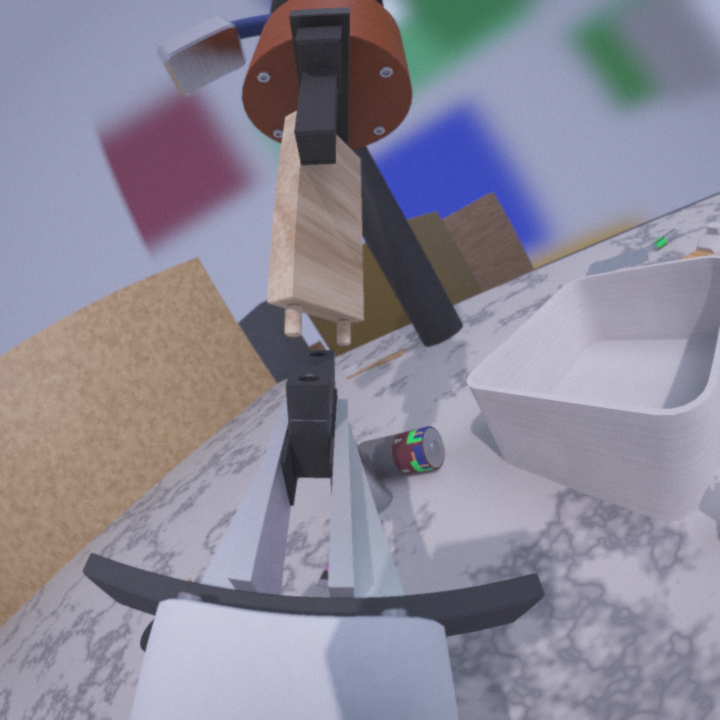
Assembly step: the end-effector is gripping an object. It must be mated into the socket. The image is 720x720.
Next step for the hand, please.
Swing the object's tail end 20° towards the camera, pivoting on its tip. Turn it 32° counterclockwise, as seen from its tail end. Shift the object 2 mm left and 1 mm towards the camera. Then guide it straight in.
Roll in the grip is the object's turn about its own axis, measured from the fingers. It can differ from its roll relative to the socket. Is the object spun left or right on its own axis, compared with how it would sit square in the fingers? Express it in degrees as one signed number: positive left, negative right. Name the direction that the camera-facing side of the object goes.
32
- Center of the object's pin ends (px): [321, 341]
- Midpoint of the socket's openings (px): [314, 364]
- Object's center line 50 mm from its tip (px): [323, 193]
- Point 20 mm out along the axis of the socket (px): [312, 295]
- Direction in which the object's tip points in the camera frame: [0.02, 1.00, -0.08]
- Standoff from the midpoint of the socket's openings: 7 mm
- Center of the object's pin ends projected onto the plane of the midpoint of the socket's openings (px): [321, 362]
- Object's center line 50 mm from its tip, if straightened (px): [321, 170]
